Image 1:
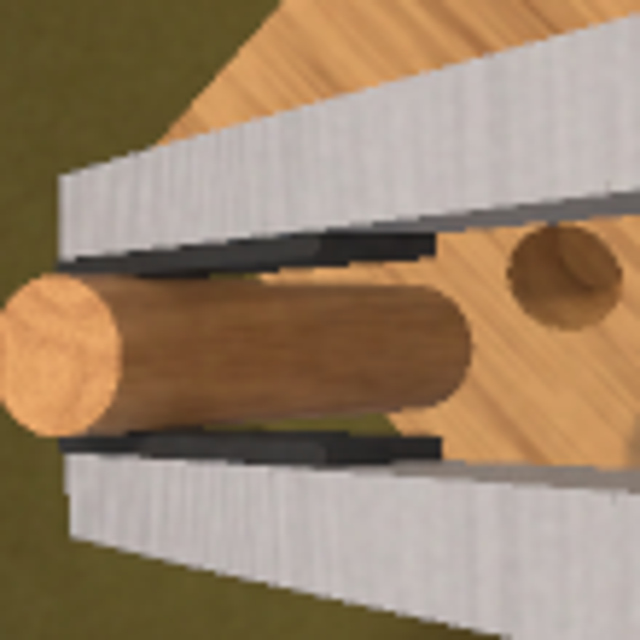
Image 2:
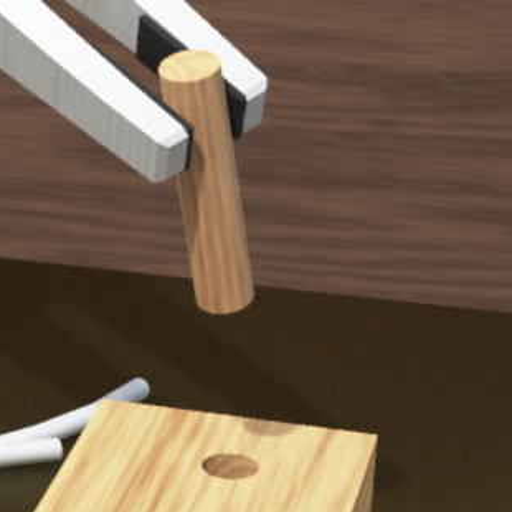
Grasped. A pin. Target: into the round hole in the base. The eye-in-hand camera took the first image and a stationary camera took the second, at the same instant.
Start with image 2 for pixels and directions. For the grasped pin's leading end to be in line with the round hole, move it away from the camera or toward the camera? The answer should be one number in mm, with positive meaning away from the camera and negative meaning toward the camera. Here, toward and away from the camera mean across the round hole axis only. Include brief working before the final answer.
Image 2: tip at (225, 296), round hole at (230, 466)
Image 1: tip at (412, 347), round hole at (563, 277)
Let g be the gap along the axis, d the offset away from image 2's camera, and s the offset to the right in image 2
s ≈ -3.2 mm
In image 2 it looks 37.8 mm out along the axis: 0.89 g + 0.45 d = 37.8
In image 1 it looks -3.4 mm across the axis (down is positive): 0.97 d + 0.23 s = -3.4
Solving: g = 43.9 mm, d = -2.7 mm
So: 2.7
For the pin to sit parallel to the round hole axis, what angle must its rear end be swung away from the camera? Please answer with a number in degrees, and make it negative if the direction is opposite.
13
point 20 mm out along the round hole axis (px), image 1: (501, 323)
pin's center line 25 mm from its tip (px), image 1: (282, 350)
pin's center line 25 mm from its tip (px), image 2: (210, 203)
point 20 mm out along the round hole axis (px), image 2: (234, 388)
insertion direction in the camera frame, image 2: [-0.02, 0.91, 0.42]
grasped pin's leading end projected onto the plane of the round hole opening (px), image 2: (216, 470)
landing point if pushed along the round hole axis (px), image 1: (561, 244)
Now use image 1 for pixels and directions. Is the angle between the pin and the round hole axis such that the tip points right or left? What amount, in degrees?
right, 7°
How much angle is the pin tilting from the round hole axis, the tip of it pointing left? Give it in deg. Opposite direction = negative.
-7
